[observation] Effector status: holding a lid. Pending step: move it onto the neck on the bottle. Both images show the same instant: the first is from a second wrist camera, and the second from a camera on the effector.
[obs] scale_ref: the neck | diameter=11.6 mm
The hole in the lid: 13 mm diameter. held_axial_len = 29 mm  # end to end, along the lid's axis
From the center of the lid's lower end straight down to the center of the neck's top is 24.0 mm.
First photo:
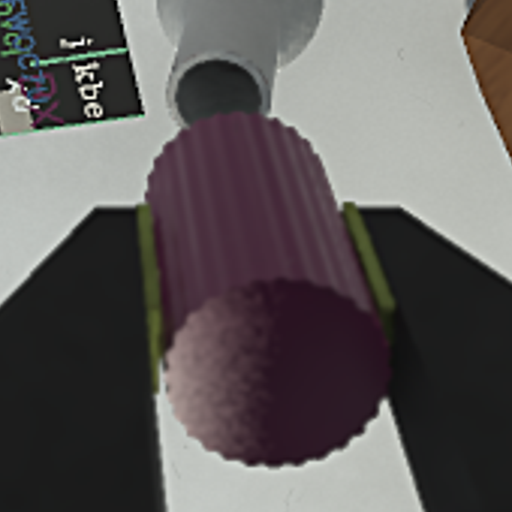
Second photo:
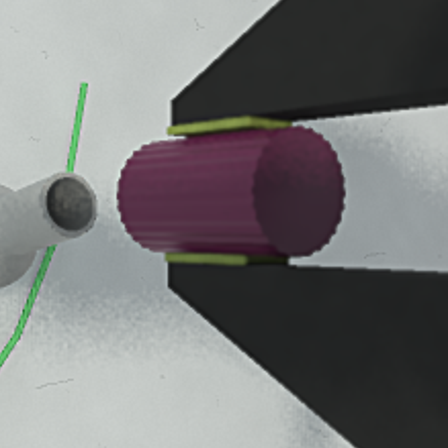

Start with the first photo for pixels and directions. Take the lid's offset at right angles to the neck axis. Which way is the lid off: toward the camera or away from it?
Toward the camera, 1.9 mm.

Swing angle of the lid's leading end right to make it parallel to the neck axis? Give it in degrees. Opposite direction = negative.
10

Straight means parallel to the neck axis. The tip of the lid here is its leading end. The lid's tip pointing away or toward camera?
away

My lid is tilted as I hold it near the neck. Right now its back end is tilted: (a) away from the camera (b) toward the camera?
b
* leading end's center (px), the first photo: (235, 193)
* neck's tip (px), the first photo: (218, 99)
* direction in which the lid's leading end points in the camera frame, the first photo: [0.02, -0.36, 0.93]
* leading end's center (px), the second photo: (162, 197)
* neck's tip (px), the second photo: (70, 204)
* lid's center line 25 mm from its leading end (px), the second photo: (277, 192)
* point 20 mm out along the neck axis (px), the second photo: (137, 178)
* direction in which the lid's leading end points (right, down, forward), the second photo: [-0.60, -0.03, 0.80]
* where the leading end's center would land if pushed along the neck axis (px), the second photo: (78, 225)
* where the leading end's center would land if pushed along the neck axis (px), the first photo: (252, 89)

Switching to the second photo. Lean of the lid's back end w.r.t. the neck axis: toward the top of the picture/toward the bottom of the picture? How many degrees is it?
down, 10 degrees

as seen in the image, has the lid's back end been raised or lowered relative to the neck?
it's been lowered.
